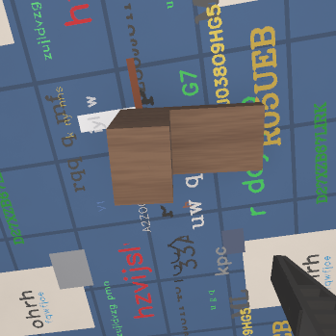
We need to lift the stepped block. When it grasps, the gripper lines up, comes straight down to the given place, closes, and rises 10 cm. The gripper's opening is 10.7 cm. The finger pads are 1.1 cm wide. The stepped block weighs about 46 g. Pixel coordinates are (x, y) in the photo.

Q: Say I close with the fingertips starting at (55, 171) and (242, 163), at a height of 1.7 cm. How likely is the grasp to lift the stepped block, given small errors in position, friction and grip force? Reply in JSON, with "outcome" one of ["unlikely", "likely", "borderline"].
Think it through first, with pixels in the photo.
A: Way in: clear.
The fingers overlap it by 3.4 cm from their tips.
Width at the pads: 2.8 cm
Once gripped, the pads press on it head-on.
Weight: about 46 g
Center of mass: (165, 147), 1.6 cm horizontally from the middle of where it's gripped
The pads can hold that.
Answer: {"outcome": "likely"}
